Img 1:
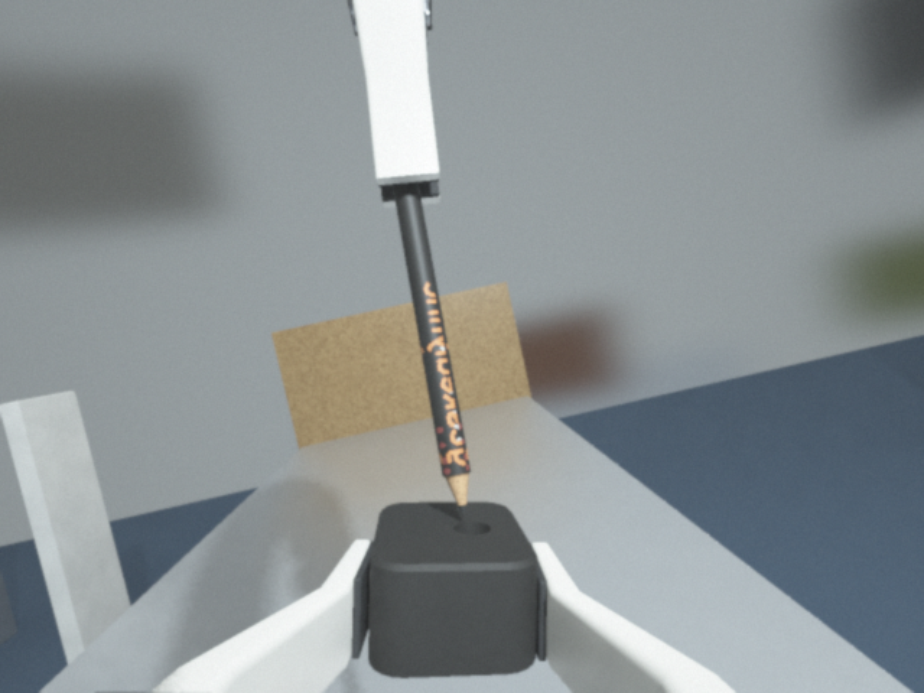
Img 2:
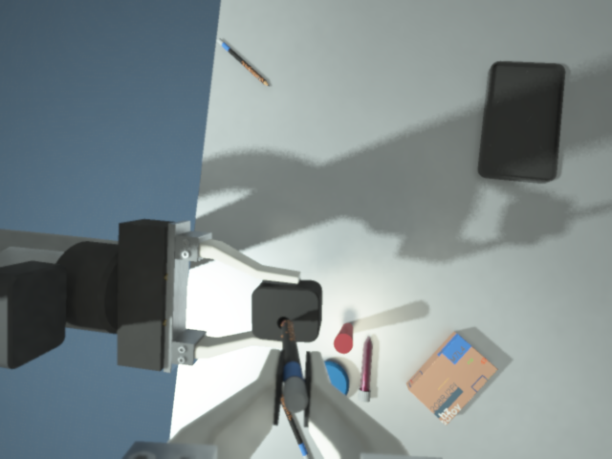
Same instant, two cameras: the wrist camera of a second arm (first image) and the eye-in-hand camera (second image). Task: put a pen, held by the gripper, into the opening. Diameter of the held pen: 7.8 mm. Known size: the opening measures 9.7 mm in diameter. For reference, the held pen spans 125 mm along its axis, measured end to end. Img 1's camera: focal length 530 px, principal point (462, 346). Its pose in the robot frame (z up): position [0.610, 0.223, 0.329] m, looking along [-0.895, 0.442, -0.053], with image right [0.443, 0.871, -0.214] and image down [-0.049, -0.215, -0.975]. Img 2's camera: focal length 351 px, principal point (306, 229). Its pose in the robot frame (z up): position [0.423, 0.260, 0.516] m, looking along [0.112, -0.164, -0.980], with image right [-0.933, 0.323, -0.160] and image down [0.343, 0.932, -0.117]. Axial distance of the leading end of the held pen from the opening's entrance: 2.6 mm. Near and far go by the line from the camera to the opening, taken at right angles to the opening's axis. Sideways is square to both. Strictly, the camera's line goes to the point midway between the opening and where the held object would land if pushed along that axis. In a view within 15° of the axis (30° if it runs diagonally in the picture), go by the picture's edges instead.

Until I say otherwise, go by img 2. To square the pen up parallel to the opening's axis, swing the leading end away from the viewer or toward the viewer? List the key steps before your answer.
Leading end at (287, 322)
50 mm back along its center line: (289, 341)
If it were straight, that would be at (269, 358)
The difference has a component of 22.0 px toward the viewer
At about 1.74 px/mm, that's 22.0 / 1.74 = 12.6 mm
Its tail end leans asin(12.6 / 50) = 15° that way, so its leading end points away from the viewer
Answer: toward
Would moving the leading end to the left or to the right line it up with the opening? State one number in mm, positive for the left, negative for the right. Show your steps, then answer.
Leading end at (287, 322), opening at (283, 323)
Gap along the axis ≈ 2.6 mm
Pushed straight in, it lands at (287, 320)
Its miss has a component of 2.5 px to the right
Scale that way ≈ 1.47 px/mm
Offset = 2.5 / 1.47 = 1.7 mm
Answer: 1.7
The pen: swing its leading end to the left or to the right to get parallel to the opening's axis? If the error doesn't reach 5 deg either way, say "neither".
right
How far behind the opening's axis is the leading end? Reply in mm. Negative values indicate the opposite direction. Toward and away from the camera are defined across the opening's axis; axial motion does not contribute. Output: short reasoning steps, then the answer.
Img 2: leading end at (287, 322), opening at (283, 323)
Img 1: leading end at (464, 514), opening at (472, 528)
Let g be the gap along the axis, d the offset away from img 2's camera, and s the offset to the right in img 2
s ≈ 1.7 mm
In img 2 it looks -1.6 mm out along the axis: 0.42 g + 0.91 d - 0.01 s = -1.6
In img 1 it looks 3.3 mm out along the axis: 0.95 g - 0.1 d + 0.3 s = 3.3
Solving: g = 2.6 mm, d = -3.0 mm
Answer: -3.0
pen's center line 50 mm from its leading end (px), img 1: (431, 331)
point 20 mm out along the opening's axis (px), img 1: (474, 450)
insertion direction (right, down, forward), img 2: [0.13, -0.12, 0.98]
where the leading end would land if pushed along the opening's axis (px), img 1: (463, 524)
